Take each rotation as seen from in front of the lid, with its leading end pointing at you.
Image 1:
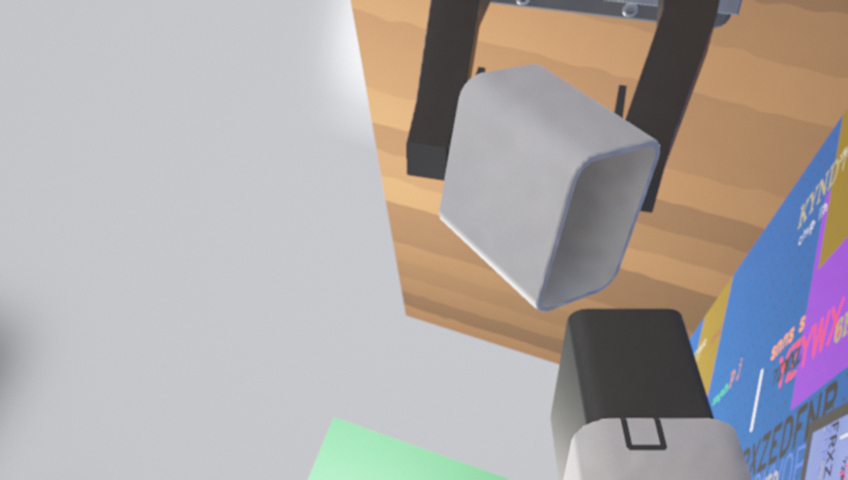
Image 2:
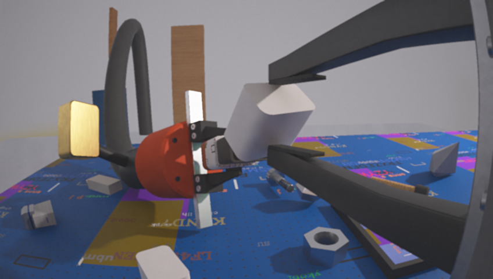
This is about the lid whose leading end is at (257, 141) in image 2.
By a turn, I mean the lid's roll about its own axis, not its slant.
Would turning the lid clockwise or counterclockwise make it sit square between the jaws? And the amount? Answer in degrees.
counterclockwise, 9°
